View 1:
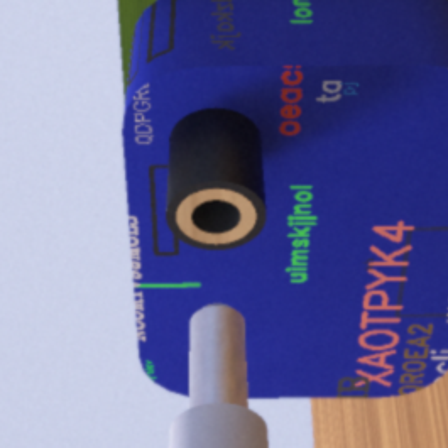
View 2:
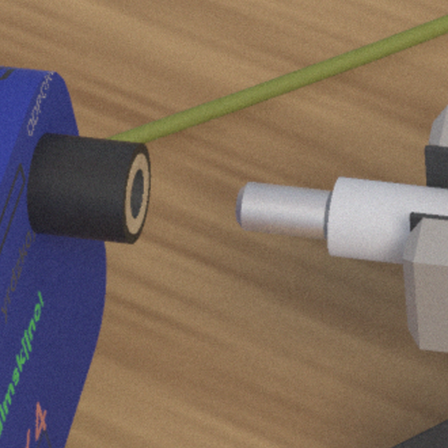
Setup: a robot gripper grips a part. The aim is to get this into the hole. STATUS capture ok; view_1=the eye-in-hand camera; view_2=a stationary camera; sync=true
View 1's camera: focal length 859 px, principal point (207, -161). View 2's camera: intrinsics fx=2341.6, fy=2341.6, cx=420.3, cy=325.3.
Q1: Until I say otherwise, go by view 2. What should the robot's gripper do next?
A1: It's lined up and straight, so slide it straight in.
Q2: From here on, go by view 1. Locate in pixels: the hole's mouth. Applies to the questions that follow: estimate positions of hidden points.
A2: (216, 216)
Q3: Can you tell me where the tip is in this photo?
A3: (217, 315)
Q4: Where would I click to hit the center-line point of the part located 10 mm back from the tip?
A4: (218, 419)
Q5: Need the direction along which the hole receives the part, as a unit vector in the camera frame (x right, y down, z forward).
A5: [0.00, -0.46, 0.89]
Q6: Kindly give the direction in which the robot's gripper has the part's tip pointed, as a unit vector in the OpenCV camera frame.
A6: [0.00, -0.46, 0.89]
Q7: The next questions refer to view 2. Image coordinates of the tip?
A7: (239, 205)
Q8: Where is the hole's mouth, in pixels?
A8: (137, 193)
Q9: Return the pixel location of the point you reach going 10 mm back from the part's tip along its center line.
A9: (327, 215)
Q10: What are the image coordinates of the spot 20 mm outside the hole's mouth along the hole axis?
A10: (310, 213)
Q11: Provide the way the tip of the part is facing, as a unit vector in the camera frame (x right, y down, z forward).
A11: [-0.98, -0.12, 0.13]
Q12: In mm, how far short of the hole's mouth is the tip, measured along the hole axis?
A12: 11.9 mm
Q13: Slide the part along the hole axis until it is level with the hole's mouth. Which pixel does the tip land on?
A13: (137, 193)
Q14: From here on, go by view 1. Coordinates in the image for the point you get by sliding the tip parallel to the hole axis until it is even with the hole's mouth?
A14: (216, 216)
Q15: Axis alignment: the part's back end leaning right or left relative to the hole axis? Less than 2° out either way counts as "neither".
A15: neither
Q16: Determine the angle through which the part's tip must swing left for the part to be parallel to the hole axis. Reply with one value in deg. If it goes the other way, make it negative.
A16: 0
